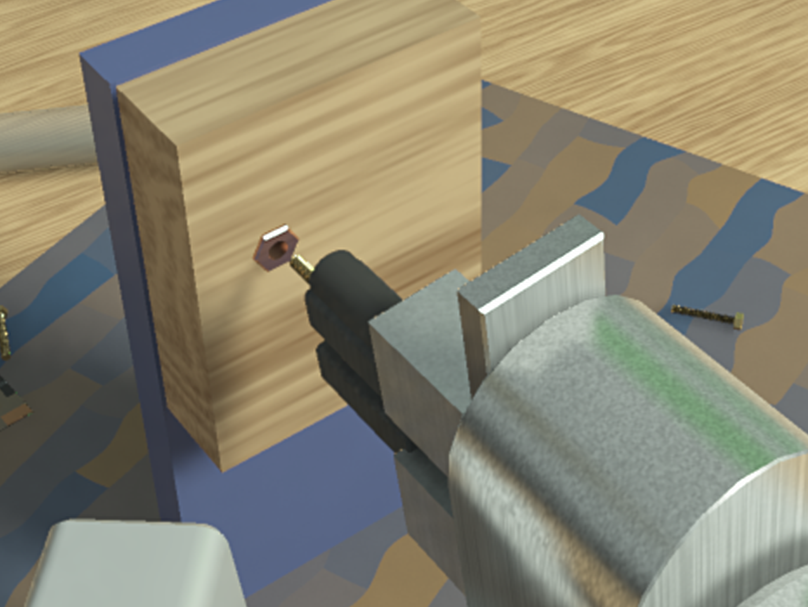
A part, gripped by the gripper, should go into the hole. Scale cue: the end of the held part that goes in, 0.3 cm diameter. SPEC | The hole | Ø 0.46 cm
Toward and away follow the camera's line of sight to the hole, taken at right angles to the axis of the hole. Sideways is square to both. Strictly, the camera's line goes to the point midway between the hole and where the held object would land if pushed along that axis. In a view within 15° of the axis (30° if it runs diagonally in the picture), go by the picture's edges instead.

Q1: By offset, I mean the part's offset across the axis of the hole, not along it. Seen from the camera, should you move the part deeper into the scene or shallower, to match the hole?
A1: Deeper
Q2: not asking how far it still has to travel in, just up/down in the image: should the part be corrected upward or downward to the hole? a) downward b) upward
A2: a
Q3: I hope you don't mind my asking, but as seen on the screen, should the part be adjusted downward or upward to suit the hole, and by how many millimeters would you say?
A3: Downward, 0.9 mm
